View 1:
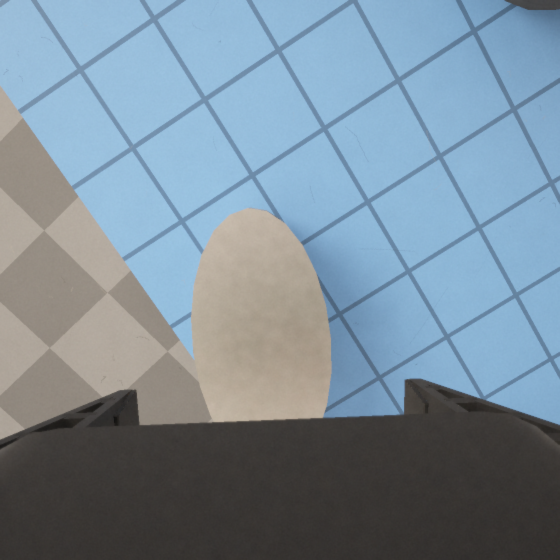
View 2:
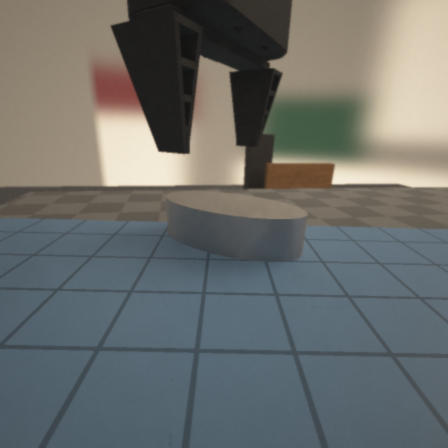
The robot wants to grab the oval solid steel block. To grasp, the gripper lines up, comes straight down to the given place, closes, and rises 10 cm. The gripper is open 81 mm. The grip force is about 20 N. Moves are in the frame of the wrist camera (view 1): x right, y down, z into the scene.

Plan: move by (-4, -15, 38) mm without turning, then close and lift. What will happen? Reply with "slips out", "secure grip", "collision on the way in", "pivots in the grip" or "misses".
secure grip

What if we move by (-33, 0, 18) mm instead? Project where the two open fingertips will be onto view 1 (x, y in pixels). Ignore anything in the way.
(60, 400) and (296, 391)

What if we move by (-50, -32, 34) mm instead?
(35, 305) and (248, 298)
